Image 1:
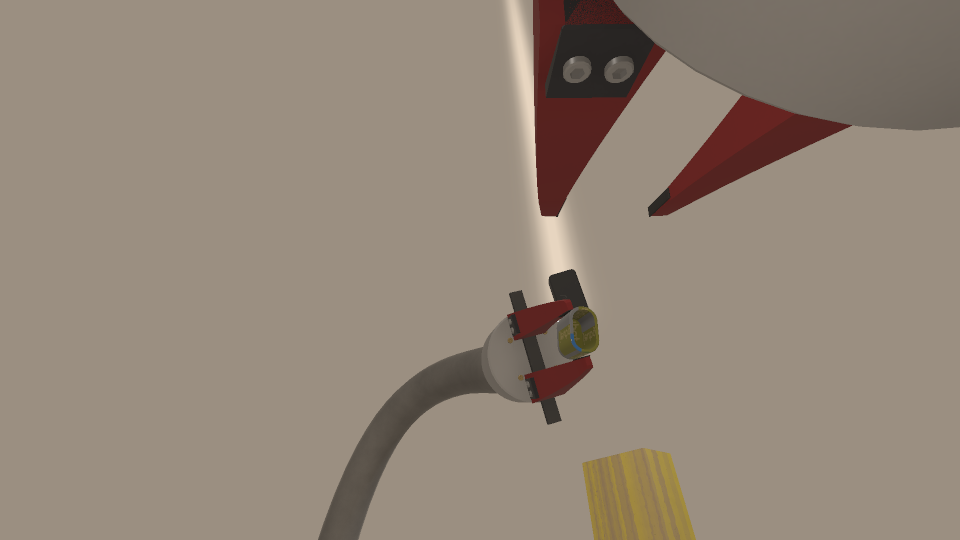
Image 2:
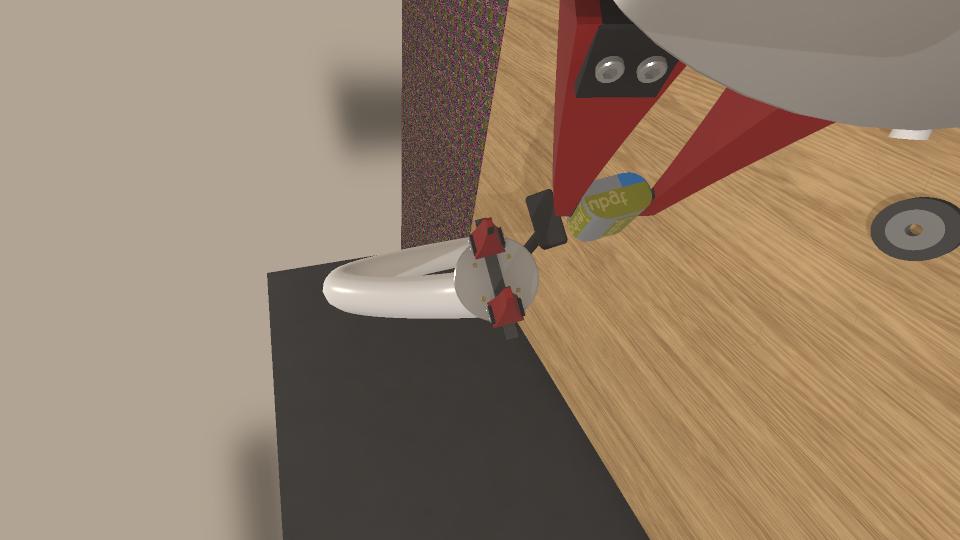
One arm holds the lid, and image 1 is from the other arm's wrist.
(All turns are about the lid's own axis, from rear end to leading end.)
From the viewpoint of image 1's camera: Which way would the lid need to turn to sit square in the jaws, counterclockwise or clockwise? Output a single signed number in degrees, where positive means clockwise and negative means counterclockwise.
-17
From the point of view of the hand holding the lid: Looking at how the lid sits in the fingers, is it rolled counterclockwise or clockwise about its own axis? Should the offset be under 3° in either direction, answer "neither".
Counterclockwise
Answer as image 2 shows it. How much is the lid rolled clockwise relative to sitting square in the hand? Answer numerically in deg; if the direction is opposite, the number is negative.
-17
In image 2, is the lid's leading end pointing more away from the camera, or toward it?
Away
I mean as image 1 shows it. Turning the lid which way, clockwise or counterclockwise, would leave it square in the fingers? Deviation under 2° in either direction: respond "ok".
Counterclockwise
